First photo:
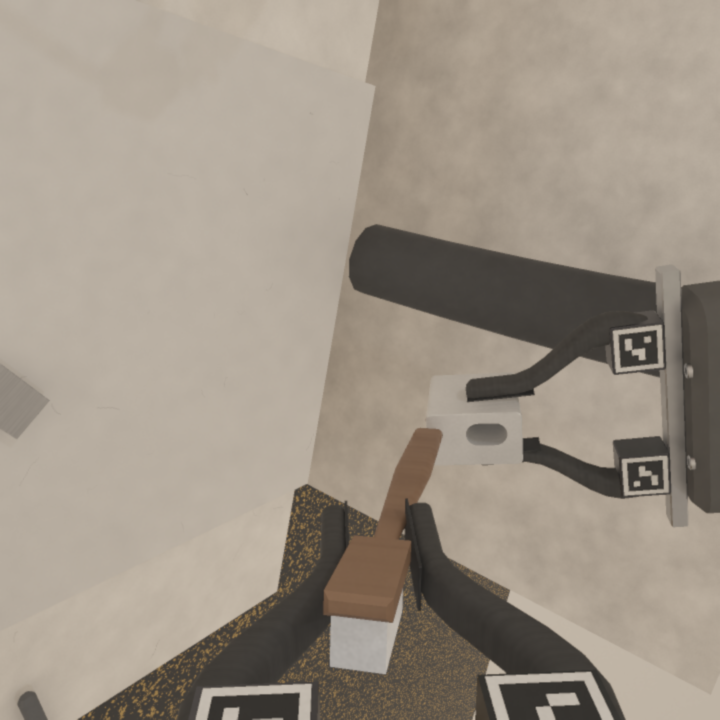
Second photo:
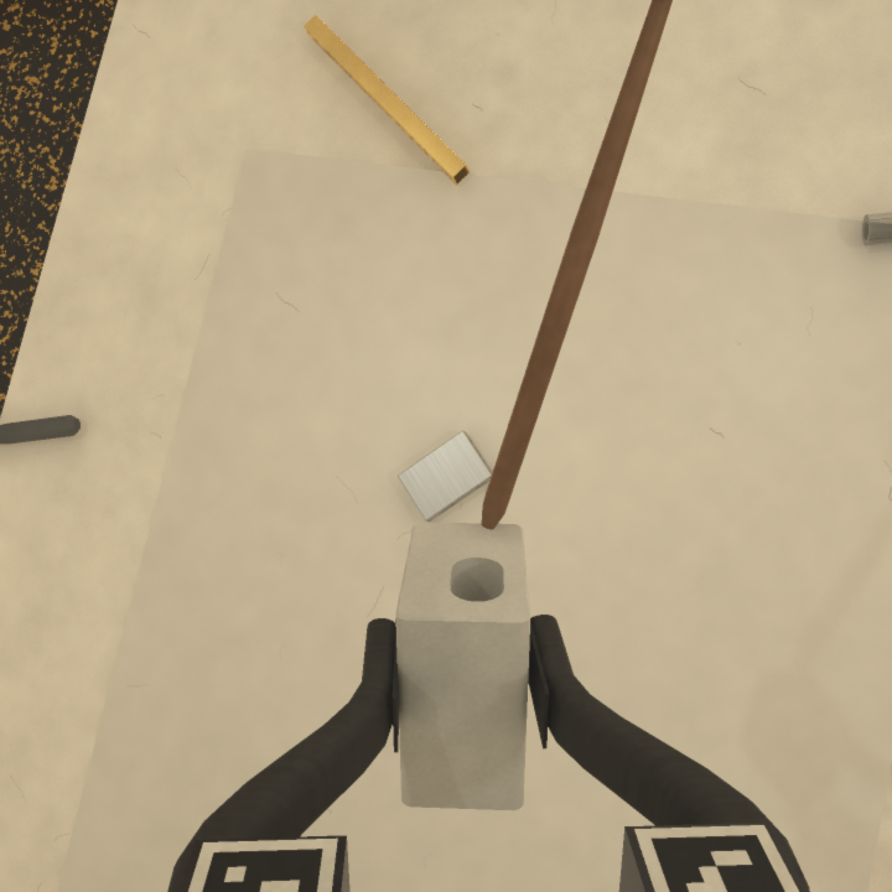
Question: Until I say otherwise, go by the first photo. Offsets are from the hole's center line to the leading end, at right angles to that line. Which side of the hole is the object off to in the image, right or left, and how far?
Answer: Left, 20 mm
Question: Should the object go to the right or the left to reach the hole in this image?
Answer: The right
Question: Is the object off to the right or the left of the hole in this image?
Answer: The left
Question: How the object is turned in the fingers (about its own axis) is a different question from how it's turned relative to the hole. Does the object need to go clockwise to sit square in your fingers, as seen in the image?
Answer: No
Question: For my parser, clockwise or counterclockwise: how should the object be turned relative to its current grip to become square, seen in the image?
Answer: counterclockwise
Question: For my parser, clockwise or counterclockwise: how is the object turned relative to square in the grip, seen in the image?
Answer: clockwise
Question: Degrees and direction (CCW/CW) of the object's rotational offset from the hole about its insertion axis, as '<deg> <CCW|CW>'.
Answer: 5 CW
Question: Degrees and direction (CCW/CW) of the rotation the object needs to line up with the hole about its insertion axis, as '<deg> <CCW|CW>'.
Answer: 5 CCW
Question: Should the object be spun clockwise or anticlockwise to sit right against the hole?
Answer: anticlockwise
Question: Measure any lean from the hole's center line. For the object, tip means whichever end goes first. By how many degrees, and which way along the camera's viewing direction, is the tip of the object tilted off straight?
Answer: 16° away from the camera
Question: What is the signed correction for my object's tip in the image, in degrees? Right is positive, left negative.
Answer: -2°
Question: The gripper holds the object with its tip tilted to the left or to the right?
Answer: The tip is tilted to the right.
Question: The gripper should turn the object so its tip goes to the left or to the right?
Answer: So the tip goes to the left.
